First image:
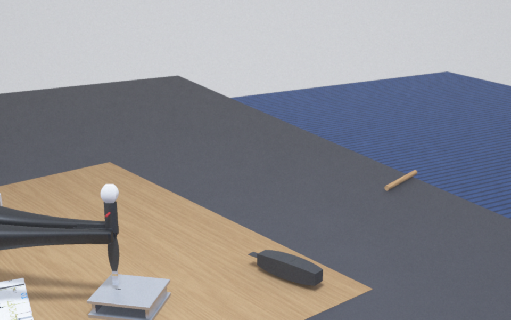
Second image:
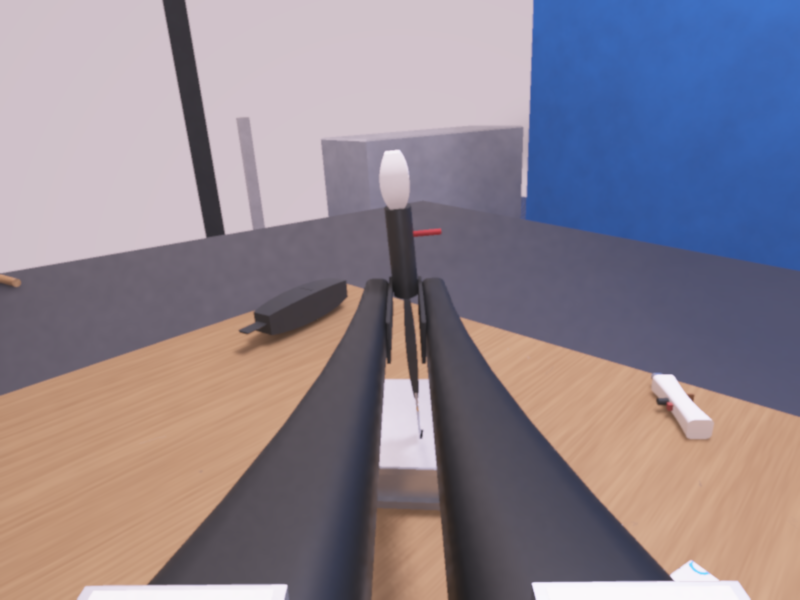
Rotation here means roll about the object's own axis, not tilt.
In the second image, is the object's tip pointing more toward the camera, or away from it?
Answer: away
